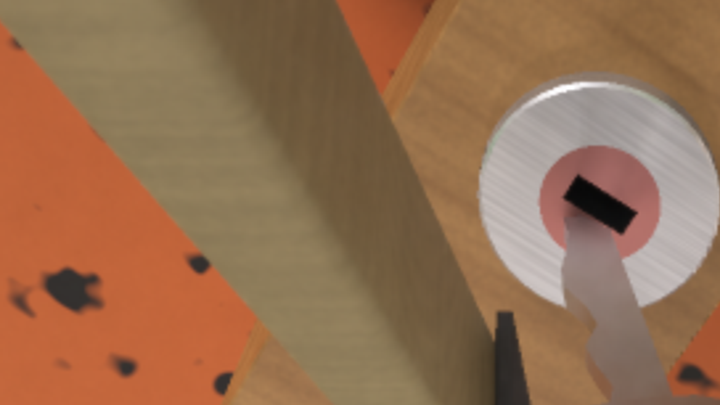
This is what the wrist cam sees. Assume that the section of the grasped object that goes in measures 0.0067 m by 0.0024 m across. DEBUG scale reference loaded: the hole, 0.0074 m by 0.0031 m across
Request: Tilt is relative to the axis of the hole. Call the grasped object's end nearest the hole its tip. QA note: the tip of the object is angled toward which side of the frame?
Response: Left
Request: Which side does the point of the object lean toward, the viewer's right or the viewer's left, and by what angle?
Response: The viewer's left, 12°
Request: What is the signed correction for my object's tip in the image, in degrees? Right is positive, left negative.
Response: 12°
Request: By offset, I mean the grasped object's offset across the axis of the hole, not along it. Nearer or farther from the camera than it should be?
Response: farther
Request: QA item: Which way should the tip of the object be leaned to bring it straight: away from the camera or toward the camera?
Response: The tip should be leaned 6° away from the camera.
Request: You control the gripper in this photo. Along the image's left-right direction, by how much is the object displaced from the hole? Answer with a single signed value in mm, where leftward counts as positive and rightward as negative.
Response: +2.7 mm
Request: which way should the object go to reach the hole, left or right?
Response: right
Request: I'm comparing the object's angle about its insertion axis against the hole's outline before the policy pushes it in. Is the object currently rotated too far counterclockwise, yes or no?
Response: Yes.
